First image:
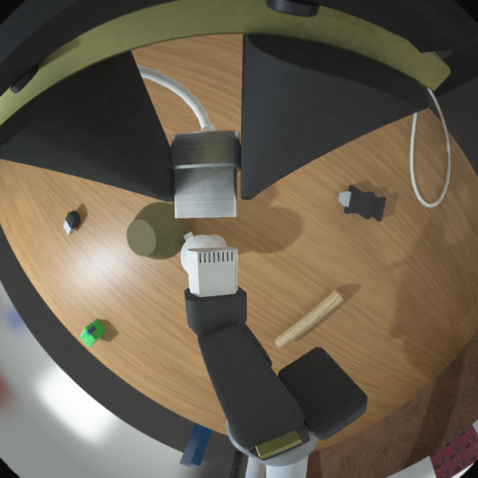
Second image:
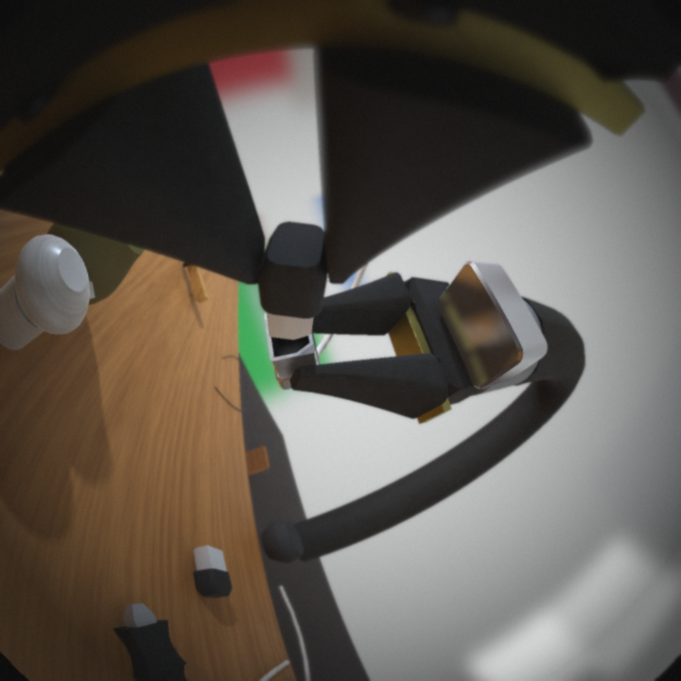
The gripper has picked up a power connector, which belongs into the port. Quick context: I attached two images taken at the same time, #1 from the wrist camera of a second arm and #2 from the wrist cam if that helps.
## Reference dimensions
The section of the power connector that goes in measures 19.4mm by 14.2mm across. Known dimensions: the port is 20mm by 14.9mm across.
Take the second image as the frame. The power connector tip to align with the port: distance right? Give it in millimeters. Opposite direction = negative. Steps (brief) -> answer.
Leading end at (293, 316), port at (288, 331)
Gap along the axis ≈ 12.9 mm
Pushed straight in, it lands at (297, 333)
Its miss has a component of 8.0 px right
Scale that way ≈ 2.5 px/mm
Offset = 8.0 / 2.5 = 3.2 mm
Answer: -3.2
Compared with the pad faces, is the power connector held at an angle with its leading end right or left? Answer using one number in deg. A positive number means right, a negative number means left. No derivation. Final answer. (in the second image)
-8
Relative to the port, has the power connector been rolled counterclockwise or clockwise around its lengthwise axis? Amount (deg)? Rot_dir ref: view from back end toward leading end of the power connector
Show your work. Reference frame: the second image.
Across its leading end, its midline runs from (274, 313) to (313, 318)
Matched to the port, that would run from (274, 318) to (313, 313)
So it's rolled about 17° clockwise
Answer: 17° clockwise
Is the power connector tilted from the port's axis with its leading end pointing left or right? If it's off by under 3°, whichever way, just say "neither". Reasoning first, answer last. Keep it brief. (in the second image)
Leading end at (293, 316)
30 mm back along its center line: (296, 255)
If it were straight, that would be at (281, 257)
The difference has a component of 14.8 px right
At about 3.64 px/mm, that's 14.8 / 3.64 = 4.1 mm
Its back end leans asin(4.1 / 30) = 8° that way, so its leading end points left
Answer: Left
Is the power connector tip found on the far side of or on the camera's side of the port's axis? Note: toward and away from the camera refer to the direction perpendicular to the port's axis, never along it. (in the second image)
Camera's side
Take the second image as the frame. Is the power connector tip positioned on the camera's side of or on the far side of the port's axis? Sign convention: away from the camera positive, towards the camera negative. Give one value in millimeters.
-1.9
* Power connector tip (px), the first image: (212, 249)
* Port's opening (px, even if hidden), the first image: (208, 215)
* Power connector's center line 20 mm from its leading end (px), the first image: (214, 297)
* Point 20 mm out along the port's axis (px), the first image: (210, 263)
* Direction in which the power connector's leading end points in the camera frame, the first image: [-0.02, -1.00, -0.06]
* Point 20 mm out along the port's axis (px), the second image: (280, 302)
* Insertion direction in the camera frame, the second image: [-0.02, 0.46, 0.89]
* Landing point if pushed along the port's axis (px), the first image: (211, 216)
